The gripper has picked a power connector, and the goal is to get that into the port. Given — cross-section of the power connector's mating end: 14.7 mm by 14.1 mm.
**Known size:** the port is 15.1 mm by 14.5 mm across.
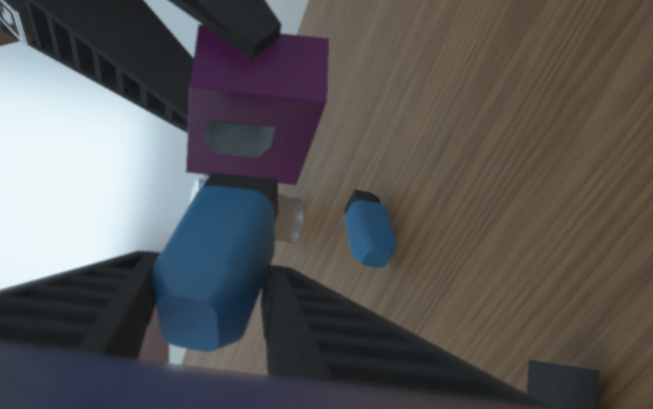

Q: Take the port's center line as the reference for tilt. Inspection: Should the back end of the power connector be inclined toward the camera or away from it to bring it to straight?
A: The back end should be inclined 30° away from the camera.
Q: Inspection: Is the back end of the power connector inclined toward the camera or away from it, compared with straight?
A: The back end is inclined 30° toward the camera.
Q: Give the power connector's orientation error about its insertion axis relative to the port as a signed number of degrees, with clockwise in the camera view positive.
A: -13°
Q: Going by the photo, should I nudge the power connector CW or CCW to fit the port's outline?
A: Nudge it 13° CW.
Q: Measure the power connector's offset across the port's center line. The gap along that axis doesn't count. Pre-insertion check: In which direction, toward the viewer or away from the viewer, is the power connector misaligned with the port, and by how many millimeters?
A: Away from the viewer, 1.5 mm
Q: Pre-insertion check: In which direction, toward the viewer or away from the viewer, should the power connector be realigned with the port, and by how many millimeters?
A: Toward the viewer, 1.5 mm
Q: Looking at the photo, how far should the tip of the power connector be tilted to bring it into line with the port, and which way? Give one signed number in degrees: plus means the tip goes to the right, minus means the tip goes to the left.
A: -12°
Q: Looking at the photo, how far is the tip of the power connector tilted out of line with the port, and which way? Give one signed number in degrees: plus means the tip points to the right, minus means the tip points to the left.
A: 12°
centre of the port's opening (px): (237, 140)
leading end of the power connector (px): (245, 202)
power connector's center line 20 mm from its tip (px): (219, 257)
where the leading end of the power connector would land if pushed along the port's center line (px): (250, 144)
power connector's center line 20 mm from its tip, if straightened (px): (237, 291)
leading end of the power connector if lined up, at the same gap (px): (231, 198)
